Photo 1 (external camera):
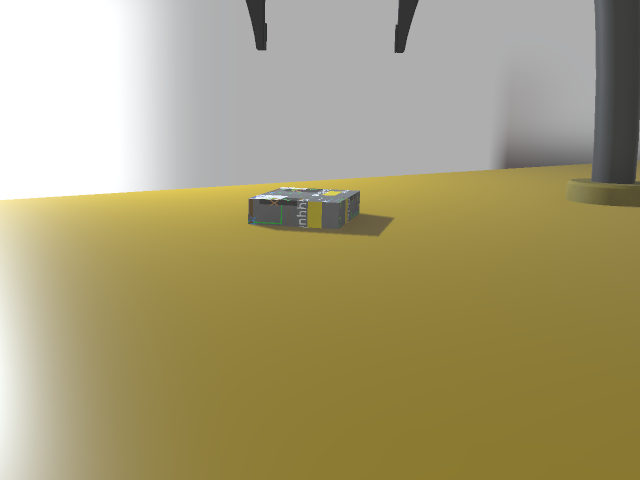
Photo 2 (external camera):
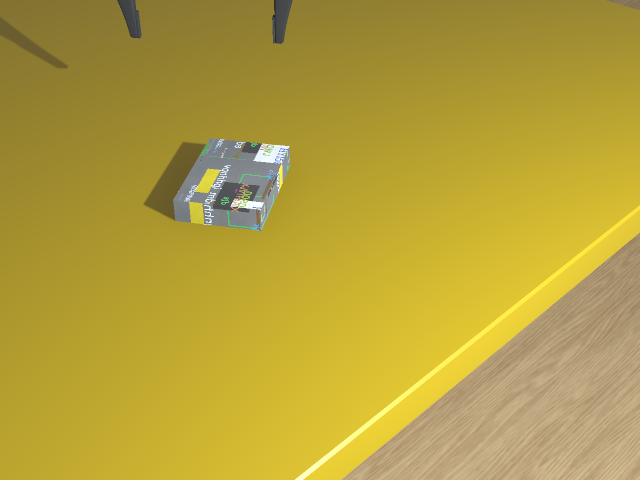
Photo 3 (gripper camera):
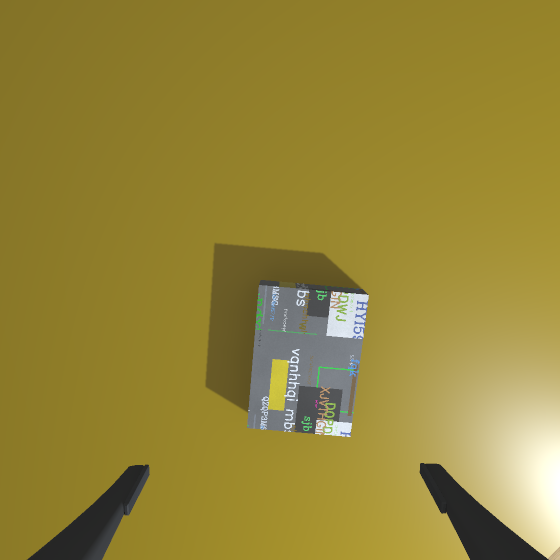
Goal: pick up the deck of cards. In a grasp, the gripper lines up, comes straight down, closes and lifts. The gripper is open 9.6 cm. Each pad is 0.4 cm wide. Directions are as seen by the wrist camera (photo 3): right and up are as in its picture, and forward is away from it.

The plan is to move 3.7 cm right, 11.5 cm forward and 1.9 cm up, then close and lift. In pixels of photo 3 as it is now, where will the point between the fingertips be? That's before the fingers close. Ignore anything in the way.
(339, 354)

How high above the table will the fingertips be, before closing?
1.0 cm

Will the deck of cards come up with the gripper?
No
